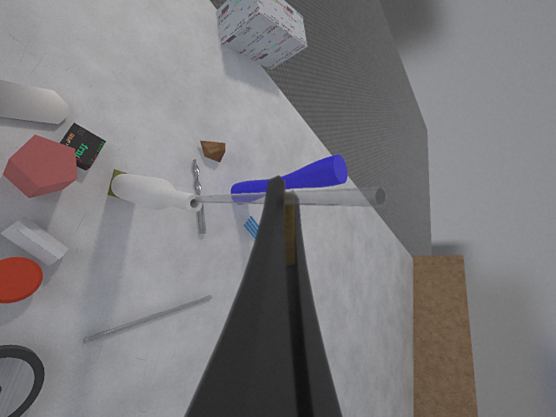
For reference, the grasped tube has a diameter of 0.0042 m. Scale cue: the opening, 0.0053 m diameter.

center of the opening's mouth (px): x=194, y=203
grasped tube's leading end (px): x=198, y=199
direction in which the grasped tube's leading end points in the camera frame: [-0.57, -0.03, 0.82]
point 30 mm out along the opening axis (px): x=224, y=210
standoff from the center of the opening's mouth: 0.6 mm
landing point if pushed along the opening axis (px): x=197, y=199
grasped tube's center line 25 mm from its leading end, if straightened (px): x=222, y=204
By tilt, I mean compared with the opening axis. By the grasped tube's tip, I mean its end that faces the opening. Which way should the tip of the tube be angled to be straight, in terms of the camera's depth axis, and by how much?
Toward the camera, 12°
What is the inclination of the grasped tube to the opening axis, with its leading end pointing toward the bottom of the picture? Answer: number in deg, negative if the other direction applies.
+4
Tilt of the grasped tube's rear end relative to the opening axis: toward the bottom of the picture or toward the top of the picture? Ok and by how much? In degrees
4° up
